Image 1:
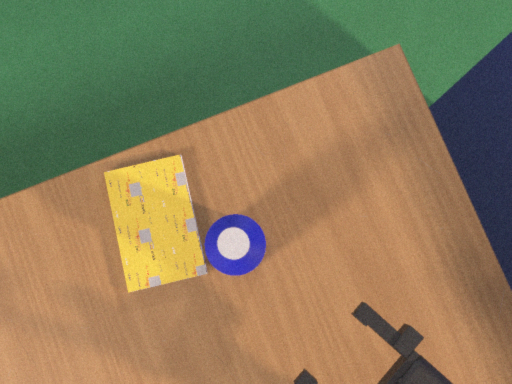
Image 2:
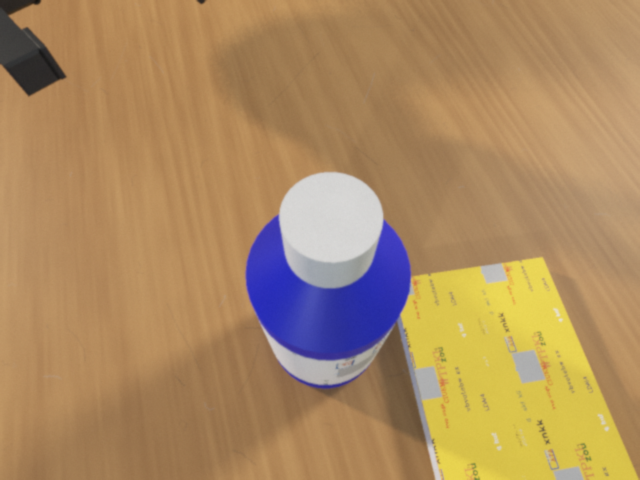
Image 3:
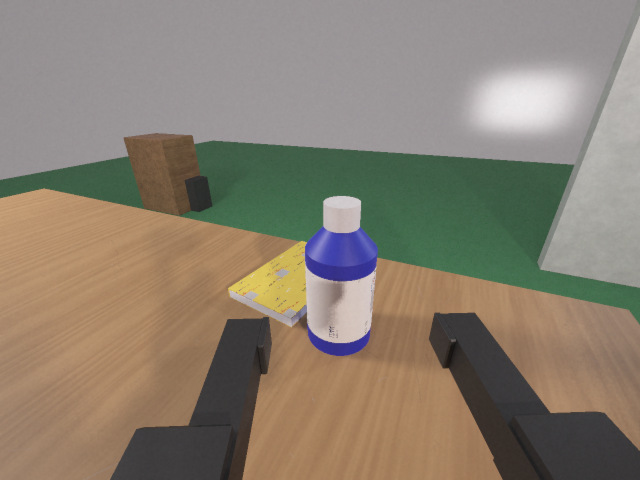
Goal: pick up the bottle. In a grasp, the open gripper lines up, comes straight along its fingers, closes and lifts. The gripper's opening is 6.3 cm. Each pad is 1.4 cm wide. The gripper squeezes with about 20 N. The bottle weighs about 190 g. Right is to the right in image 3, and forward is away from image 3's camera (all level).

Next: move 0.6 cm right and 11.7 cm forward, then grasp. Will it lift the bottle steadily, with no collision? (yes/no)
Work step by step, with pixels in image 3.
Open fingertips: (301, 216) and (385, 214)
Their height above the table: 11.8 cm
Way in: clear.
The fingers overlap it by 1.1 cm from their tips.
Width at the pads: 2.6 cm
Once gripped, the pads press on it about 15° from head-on.
Weight: about 190 g
Center of mass: (340, 284)
The pads can hold that.
Answer: yes

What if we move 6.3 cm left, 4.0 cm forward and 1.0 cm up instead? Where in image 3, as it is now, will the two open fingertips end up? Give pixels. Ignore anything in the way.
(155, 258) and (282, 255)

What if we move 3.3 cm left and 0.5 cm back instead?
(179, 340) and (347, 336)

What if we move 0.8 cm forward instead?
(273, 315) and (424, 311)

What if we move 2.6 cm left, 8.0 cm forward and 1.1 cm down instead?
(251, 253) and (347, 251)

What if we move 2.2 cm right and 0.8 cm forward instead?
(325, 315) and (475, 311)

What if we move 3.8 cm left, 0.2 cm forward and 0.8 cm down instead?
(180, 341) and (334, 336)

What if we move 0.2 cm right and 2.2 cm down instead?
(278, 369) and (426, 365)
